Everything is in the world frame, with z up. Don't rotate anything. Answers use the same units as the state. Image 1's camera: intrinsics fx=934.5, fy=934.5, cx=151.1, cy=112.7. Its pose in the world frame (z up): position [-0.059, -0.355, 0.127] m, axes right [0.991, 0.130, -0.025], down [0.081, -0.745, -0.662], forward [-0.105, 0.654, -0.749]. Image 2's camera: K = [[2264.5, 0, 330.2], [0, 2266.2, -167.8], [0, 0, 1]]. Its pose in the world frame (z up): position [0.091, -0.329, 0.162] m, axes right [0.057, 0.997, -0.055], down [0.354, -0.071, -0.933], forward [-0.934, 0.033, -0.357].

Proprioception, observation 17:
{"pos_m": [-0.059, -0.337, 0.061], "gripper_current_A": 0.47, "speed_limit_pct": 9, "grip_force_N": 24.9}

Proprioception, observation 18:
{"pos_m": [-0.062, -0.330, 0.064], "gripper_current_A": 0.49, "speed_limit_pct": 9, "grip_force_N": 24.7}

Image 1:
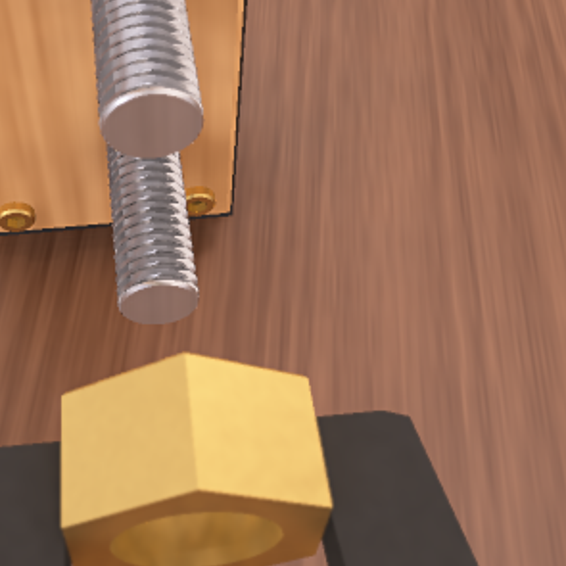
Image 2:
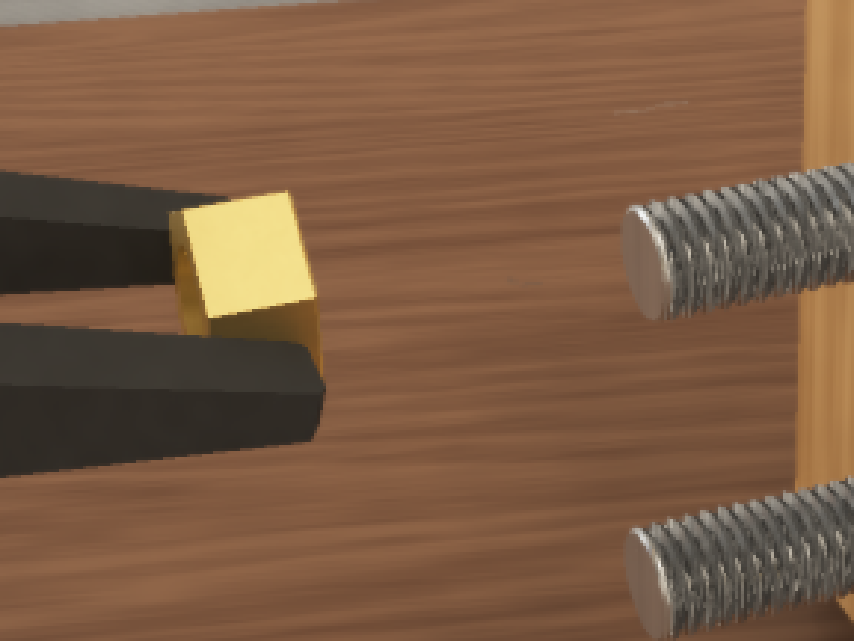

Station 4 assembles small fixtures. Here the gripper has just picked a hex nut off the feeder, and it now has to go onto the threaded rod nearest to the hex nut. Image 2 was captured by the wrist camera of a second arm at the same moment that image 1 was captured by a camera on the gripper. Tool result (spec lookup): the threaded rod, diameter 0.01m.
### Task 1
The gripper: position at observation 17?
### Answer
[-0.059, -0.337, 0.061]
